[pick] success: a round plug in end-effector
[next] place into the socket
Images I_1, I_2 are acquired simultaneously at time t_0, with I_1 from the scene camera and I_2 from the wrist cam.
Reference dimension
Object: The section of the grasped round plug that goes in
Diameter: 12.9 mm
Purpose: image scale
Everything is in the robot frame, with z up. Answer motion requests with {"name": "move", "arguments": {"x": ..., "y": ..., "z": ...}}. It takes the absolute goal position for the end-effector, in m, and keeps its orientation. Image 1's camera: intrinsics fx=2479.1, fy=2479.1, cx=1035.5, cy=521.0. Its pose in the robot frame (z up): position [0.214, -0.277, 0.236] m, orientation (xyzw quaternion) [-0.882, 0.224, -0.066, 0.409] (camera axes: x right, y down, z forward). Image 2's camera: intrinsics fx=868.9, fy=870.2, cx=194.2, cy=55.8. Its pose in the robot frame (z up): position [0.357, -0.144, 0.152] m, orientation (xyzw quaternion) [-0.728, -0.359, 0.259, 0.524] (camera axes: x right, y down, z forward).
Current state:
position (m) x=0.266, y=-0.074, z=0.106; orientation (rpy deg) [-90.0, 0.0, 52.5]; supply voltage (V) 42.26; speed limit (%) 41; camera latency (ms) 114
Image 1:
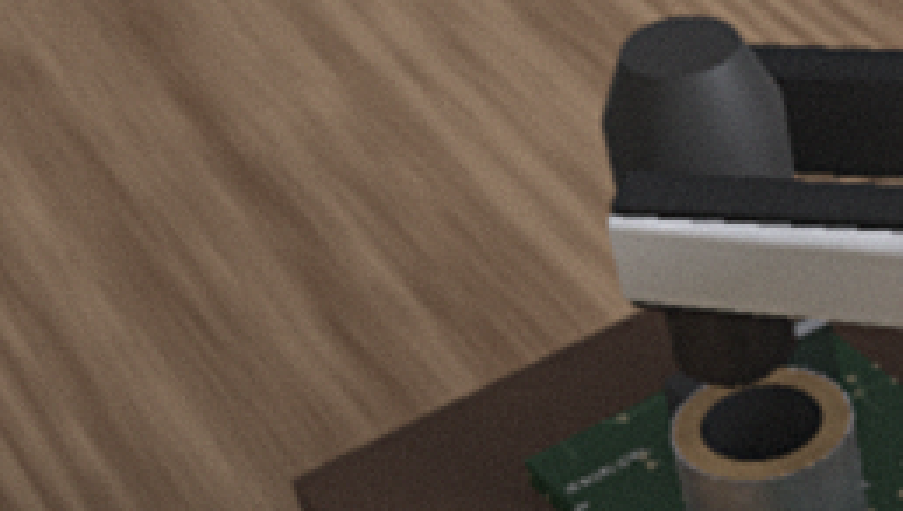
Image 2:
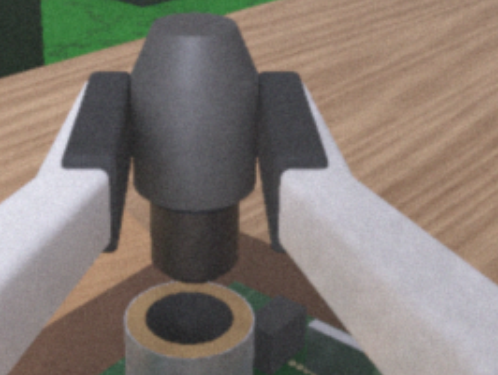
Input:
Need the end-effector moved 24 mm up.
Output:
{"name": "move", "arguments": {"x": 0.266, "y": -0.074, "z": 0.130}}

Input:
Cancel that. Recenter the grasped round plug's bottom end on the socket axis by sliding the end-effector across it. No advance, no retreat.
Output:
{"name": "move", "arguments": {"x": 0.267, "y": -0.076, "z": 0.106}}
